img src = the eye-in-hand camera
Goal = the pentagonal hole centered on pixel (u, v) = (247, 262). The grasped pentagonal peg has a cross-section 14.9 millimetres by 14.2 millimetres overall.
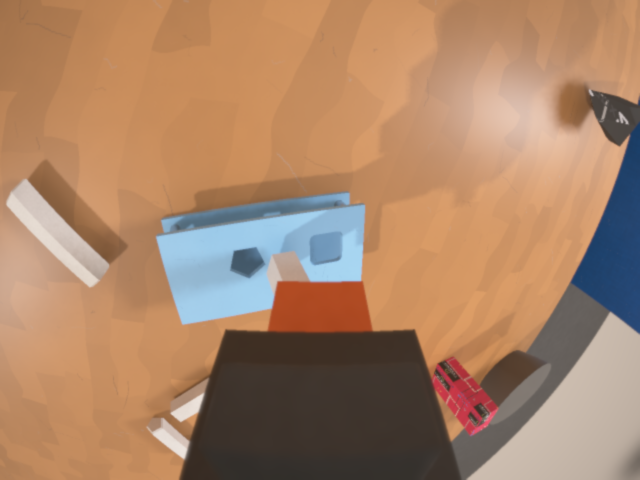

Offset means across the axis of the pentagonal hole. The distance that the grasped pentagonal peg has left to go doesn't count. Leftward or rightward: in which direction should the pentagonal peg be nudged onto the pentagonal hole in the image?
Leftward

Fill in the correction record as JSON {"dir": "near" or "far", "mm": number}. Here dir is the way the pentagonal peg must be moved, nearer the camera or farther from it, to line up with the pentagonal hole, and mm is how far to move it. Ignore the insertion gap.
{"dir": "near", "mm": 3.0}

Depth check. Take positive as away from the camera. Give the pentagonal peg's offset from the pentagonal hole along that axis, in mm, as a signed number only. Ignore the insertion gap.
+3.0
